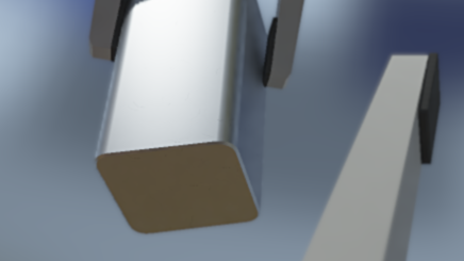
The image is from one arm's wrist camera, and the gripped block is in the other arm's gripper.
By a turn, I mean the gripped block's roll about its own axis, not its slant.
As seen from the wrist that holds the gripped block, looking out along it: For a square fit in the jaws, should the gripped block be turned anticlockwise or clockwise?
anticlockwise

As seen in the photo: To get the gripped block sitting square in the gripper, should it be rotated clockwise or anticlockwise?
clockwise
